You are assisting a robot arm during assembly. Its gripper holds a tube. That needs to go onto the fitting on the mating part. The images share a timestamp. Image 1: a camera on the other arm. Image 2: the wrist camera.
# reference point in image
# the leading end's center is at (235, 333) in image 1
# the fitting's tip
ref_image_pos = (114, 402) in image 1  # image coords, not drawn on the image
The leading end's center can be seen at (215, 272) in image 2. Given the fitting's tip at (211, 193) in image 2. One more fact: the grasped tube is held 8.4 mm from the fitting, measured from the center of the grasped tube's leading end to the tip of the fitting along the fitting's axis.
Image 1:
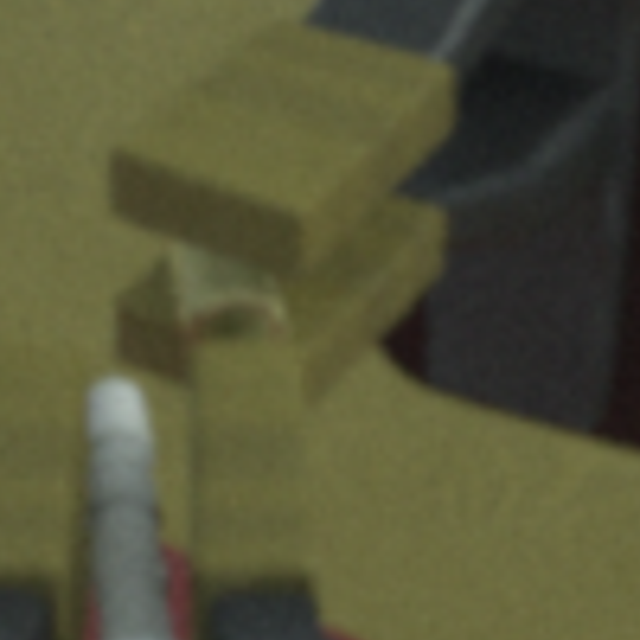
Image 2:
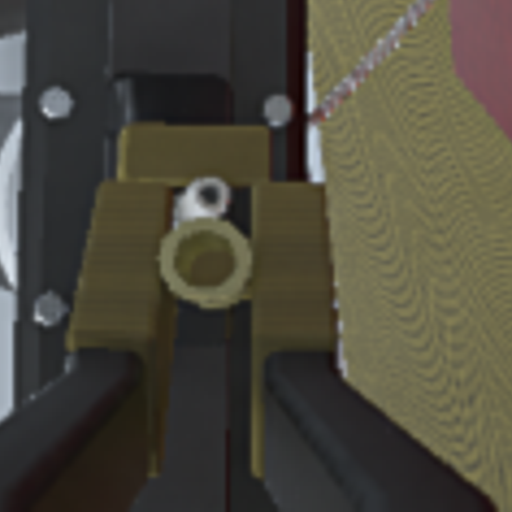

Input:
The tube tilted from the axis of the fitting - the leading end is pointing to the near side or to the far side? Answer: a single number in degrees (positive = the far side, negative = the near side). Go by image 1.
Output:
7
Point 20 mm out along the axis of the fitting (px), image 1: (102, 266)
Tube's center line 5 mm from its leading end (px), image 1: (228, 294)
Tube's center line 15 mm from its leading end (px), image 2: (209, 266)
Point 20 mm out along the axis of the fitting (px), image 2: (229, 174)
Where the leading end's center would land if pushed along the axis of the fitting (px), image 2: (208, 275)
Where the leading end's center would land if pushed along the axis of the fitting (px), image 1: (247, 393)
